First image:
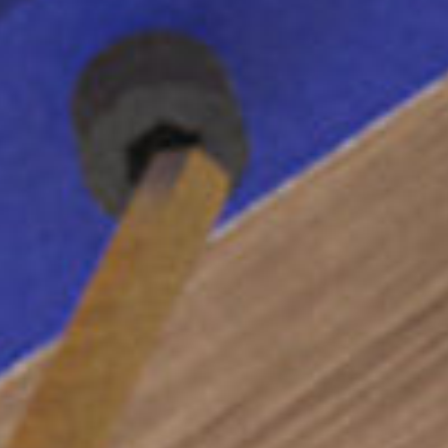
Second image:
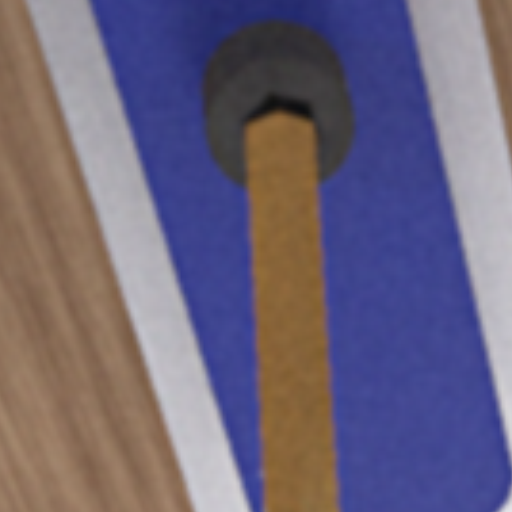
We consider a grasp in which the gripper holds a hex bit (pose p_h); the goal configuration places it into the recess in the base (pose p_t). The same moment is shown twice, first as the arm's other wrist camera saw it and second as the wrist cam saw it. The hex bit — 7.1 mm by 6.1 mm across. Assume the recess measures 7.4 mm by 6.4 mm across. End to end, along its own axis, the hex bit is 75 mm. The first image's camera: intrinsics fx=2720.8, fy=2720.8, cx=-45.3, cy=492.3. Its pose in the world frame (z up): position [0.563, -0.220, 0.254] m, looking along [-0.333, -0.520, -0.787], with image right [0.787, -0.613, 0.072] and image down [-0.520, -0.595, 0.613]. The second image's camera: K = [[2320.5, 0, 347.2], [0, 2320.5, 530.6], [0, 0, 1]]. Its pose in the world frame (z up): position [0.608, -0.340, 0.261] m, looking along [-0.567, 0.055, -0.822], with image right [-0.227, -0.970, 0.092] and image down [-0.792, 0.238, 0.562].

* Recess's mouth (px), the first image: (166, 160)
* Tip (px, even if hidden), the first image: (192, 177)
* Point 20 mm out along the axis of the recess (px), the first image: (201, 295)
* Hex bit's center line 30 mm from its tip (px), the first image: (64, 432)
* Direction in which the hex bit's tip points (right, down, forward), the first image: [0.37, -0.70, 0.61]
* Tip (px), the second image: (279, 133)
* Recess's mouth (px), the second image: (280, 130)
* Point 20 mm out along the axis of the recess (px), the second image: (296, 228)
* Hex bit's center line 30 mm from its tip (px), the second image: (296, 417)
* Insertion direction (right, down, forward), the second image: [-0.09, -0.56, 0.82]
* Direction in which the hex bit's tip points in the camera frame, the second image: [-0.06, -0.88, 0.46]
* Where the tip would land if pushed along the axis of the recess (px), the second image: (276, 113)
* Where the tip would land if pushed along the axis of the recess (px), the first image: (184, 148)
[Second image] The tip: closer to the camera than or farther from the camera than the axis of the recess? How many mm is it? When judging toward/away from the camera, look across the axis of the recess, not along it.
Closer, 2 mm
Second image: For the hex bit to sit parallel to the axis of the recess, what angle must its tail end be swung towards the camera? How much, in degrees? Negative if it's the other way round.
28
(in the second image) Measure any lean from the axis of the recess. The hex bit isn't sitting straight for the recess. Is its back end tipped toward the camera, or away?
Away
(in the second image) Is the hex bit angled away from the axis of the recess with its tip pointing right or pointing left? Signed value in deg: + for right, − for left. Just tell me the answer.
5
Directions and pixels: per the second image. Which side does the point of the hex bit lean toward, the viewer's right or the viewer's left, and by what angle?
The viewer's right, 5°
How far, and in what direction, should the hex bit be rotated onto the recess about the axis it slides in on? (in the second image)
12 degrees counterclockwise
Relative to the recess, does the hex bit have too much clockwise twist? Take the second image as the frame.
Yes.
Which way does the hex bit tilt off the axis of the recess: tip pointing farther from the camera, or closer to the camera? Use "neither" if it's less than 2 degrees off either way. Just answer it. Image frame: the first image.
Closer
